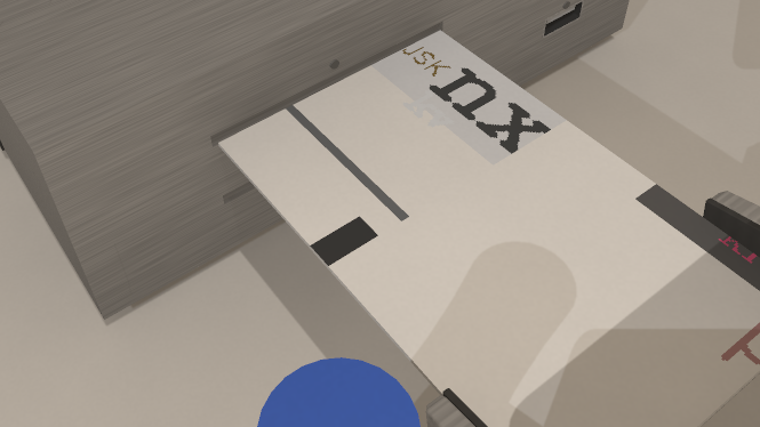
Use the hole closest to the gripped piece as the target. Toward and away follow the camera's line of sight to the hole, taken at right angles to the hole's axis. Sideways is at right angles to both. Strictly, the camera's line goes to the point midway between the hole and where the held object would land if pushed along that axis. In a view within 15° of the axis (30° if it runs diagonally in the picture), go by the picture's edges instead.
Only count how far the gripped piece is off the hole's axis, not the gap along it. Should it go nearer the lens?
Yes
